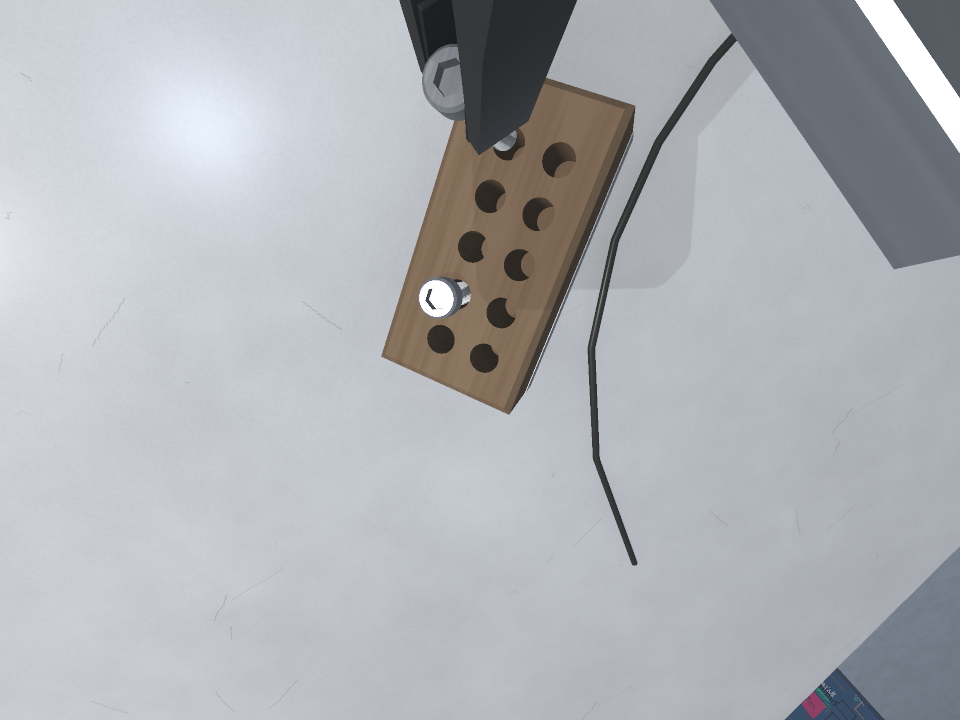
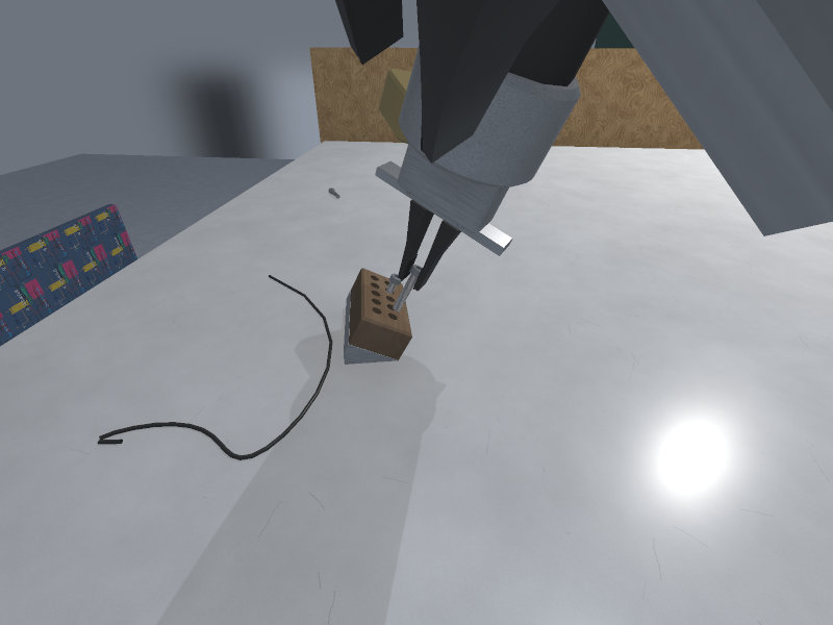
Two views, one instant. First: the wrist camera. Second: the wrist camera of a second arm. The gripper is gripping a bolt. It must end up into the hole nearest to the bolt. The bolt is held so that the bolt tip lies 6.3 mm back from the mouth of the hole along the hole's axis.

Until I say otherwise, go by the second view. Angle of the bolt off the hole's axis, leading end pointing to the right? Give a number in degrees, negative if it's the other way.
0

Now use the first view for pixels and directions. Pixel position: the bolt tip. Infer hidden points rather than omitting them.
(503, 137)

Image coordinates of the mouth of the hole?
(508, 142)

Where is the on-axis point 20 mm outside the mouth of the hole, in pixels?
(485, 118)

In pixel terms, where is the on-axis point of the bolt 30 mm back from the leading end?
(461, 90)

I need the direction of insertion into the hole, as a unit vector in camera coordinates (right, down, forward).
[0.27, -0.19, 0.94]

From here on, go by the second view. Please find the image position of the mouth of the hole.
(392, 316)

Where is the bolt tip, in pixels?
(396, 309)

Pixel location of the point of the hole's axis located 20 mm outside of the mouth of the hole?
(405, 294)

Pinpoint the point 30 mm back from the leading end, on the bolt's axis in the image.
(415, 274)

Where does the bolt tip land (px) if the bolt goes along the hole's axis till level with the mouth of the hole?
(392, 316)

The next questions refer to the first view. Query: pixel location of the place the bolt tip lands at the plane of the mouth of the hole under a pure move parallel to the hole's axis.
(509, 143)
